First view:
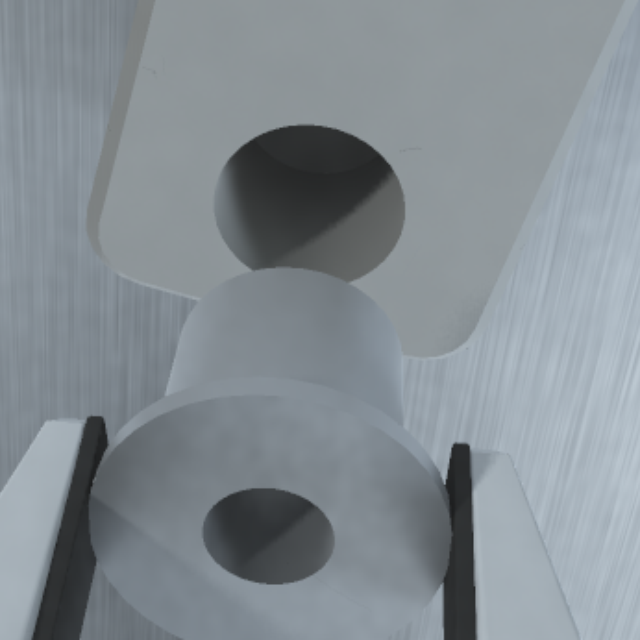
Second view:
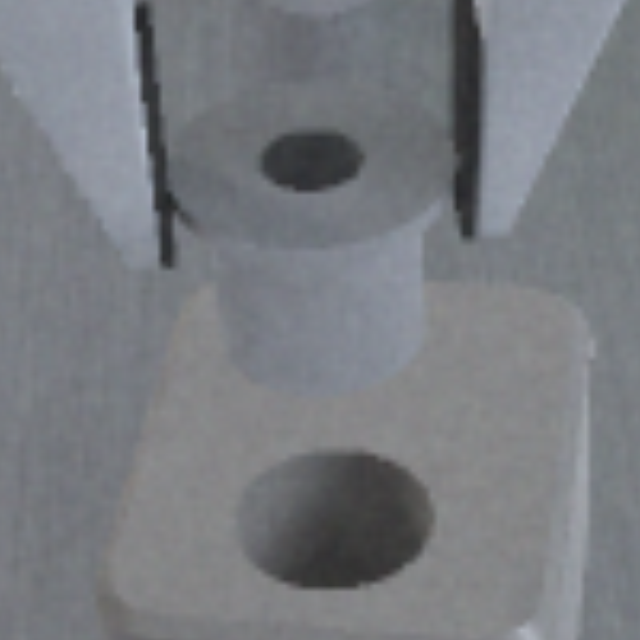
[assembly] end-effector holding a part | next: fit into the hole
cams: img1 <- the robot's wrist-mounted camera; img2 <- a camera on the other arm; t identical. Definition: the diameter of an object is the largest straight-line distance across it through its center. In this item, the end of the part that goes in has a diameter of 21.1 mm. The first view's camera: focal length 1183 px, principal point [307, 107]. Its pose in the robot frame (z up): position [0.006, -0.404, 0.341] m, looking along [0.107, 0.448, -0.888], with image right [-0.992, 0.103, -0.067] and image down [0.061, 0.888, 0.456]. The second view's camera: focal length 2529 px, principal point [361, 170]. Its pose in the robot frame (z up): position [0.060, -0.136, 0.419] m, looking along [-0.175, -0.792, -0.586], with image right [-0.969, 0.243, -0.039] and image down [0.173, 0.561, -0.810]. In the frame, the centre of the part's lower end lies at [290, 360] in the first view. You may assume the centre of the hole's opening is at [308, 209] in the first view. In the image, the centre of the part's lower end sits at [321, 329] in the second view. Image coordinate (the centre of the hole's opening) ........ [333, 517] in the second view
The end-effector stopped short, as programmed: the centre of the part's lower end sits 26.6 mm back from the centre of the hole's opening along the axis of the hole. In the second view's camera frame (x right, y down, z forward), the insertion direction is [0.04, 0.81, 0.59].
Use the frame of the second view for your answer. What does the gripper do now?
It's lined up and straight, so push it straight in.

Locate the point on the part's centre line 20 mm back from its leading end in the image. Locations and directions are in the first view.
[270, 523]

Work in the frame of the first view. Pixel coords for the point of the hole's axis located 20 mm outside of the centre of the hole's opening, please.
[295, 317]

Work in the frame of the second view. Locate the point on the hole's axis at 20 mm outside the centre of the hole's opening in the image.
[325, 378]

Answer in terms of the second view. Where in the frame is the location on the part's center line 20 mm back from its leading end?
[312, 171]

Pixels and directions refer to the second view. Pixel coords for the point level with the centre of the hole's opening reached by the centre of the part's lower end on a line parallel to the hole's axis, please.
[333, 517]

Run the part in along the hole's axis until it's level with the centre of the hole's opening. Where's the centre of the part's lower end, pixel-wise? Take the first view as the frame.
[308, 209]

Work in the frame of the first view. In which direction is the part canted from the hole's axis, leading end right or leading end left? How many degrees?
0°

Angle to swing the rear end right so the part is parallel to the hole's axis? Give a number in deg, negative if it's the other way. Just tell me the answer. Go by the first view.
0
